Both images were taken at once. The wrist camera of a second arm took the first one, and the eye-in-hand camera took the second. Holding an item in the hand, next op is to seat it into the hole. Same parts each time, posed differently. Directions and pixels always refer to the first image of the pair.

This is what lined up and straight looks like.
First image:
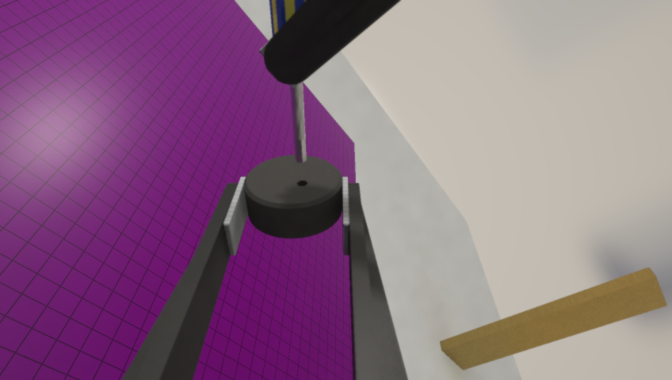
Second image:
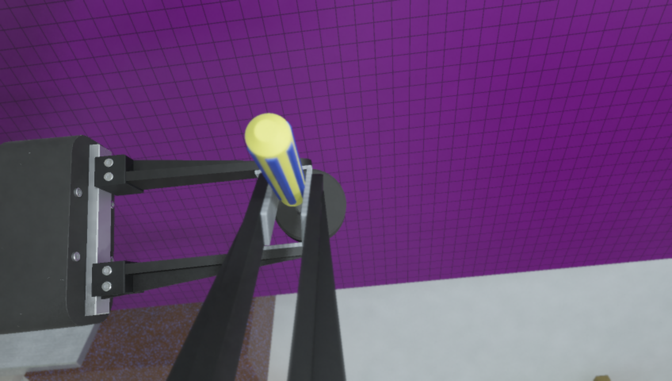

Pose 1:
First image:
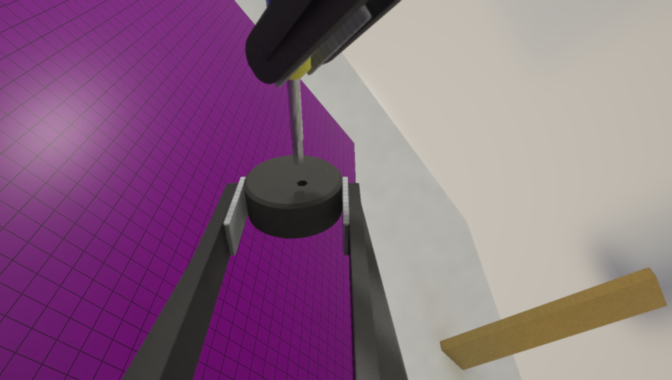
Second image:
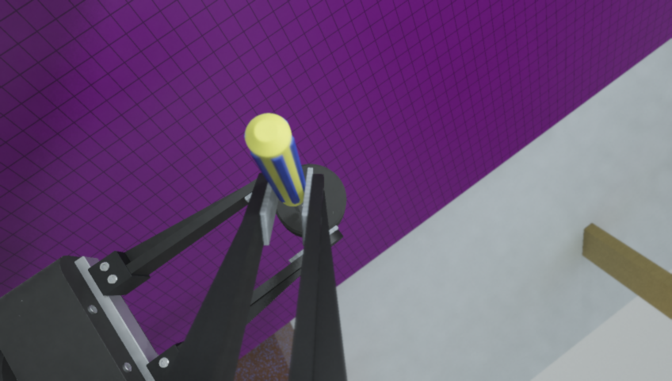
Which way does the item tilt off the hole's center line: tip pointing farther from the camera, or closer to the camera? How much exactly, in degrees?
0°
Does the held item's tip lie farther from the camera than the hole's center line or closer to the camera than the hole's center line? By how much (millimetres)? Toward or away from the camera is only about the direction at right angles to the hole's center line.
3.6 mm closer
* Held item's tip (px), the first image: [298, 162]
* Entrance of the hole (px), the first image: [302, 183]
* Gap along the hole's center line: 11.7 mm

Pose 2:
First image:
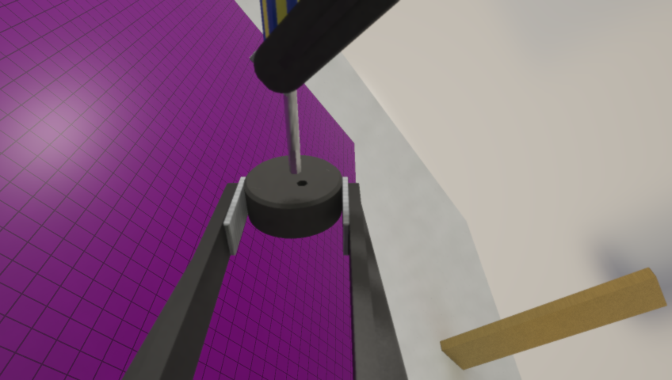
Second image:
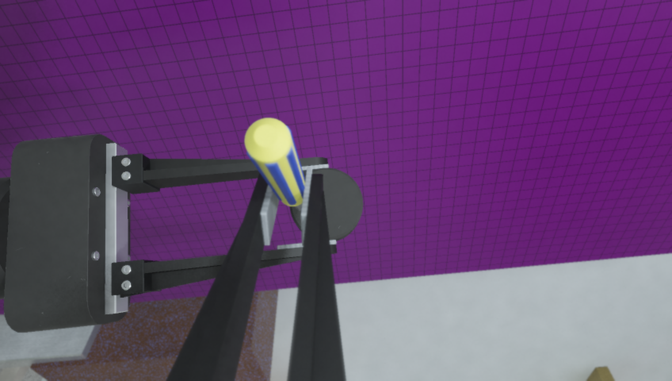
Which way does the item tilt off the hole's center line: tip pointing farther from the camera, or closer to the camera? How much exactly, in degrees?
0°
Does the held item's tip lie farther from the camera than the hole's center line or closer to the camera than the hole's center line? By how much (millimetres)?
9.1 mm closer
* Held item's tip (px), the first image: [295, 171]
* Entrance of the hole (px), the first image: [302, 183]
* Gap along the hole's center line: 11.0 mm

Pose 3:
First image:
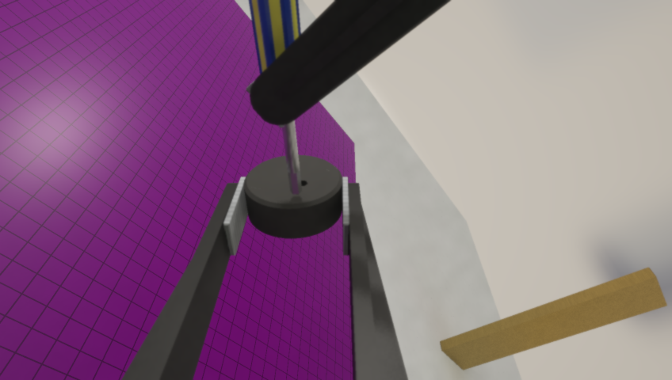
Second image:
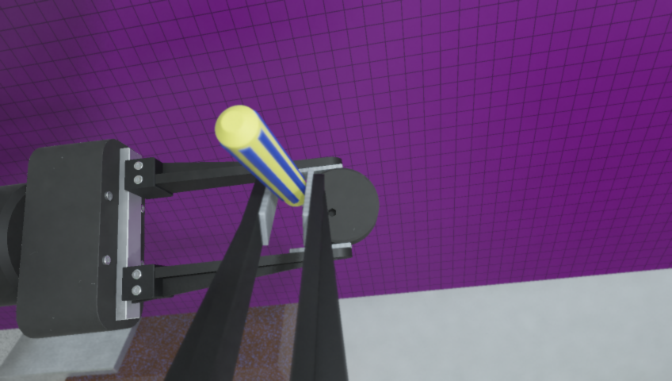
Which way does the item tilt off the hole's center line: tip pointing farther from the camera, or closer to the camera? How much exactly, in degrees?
4° farther
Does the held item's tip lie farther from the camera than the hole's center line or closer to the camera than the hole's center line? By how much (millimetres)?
9.9 mm closer
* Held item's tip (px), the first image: [296, 191]
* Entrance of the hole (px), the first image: [302, 183]
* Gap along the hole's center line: 2.7 mm

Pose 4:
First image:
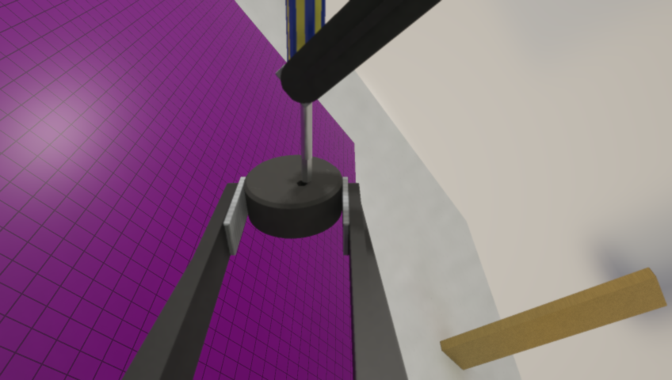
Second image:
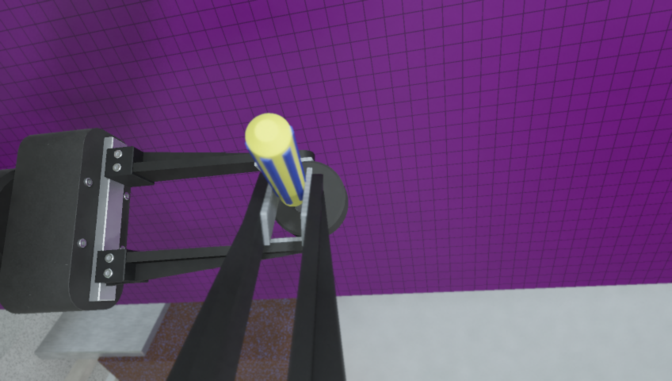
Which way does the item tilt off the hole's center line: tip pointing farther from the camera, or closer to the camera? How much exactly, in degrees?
8° closer
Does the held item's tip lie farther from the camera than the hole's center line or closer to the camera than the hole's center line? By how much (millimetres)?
0.9 mm farther
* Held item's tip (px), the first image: [306, 180]
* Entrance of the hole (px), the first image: [302, 183]
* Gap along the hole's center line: 0.4 mm

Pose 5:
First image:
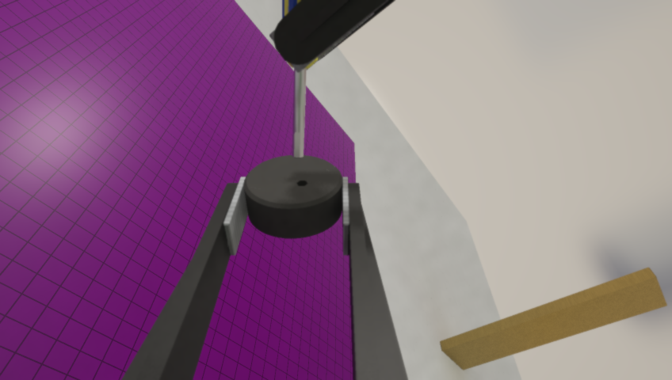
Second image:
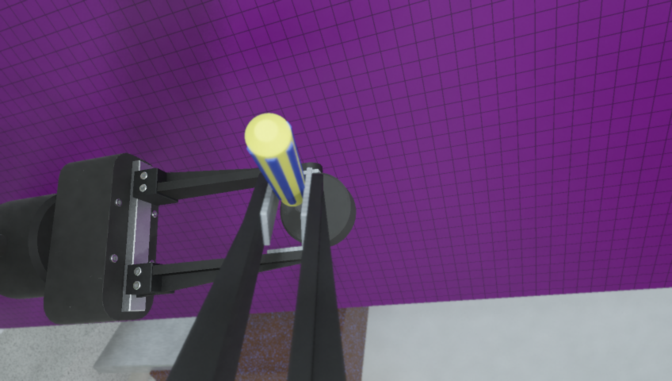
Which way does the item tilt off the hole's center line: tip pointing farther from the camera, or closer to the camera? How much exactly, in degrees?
14° closer
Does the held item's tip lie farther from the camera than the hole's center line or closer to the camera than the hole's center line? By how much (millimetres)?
0.6 mm farther
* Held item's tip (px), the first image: [297, 156]
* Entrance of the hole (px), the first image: [302, 183]
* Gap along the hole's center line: 11.9 mm
